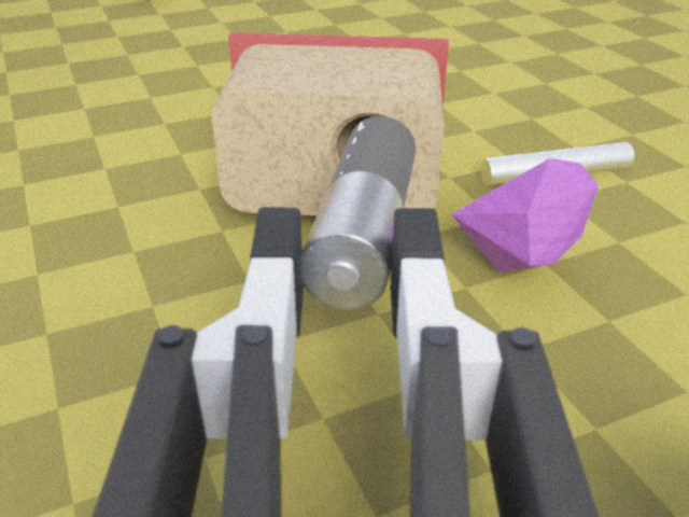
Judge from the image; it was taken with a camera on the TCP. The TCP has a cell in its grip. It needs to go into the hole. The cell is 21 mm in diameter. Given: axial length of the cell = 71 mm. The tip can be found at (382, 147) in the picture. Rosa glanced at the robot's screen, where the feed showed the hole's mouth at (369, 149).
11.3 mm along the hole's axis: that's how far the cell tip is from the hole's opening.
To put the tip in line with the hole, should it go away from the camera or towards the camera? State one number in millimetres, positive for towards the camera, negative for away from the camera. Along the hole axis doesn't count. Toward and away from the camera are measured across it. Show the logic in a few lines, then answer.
Tip at (382, 147), hole at (369, 149)
Gap along the axis ≈ 11.3 mm
Pushed straight in, it lands at (383, 131)
Its miss has a component of 19.5 px towards the camera
Scale that way ≈ 2.77 px/mm
Offset = 19.5 / 2.77 = 7.0 mm
Final answer: -7.0
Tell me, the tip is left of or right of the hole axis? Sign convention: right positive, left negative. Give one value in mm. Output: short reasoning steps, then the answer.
Tip at (382, 147), hole at (369, 149)
Gap along the axis ≈ 11.3 mm
Pushed straight in, it lands at (383, 131)
Its miss has a component of 11.9 px right
Scale that way ≈ 3.08 px/mm
Offset = 11.9 / 3.08 = 3.9 mm
Final answer: 3.9
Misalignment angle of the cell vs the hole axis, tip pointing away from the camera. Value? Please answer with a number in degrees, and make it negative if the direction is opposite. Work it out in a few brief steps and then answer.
Tip at (382, 147)
50 mm back along its center line: (356, 229)
If it were straight, that would be at (376, 240)
The difference has a component of 8.7 px towards the camera
At about 3.26 px/mm, that's 8.7 / 3.26 = 2.7 mm
Its back end leans asin(2.7 / 50) = 3° that way, so its tip points away from the camera
Final answer: 3
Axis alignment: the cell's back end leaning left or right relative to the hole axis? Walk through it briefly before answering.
Tip at (382, 147)
50 mm back along its center line: (356, 229)
If it were straight, that would be at (376, 240)
The difference has a component of 20.4 px left
At about 3.97 px/mm, that's 20.4 / 3.97 = 5.1 mm
Its back end leans asin(5.1 / 50) = 6° that way, so its tip points right
Final answer: Left
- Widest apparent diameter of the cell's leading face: 68 px
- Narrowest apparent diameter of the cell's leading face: 62 px
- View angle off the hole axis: 28 deg
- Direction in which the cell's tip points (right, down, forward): [0.18, -0.53, 0.83]
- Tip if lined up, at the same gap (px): (368, 166)
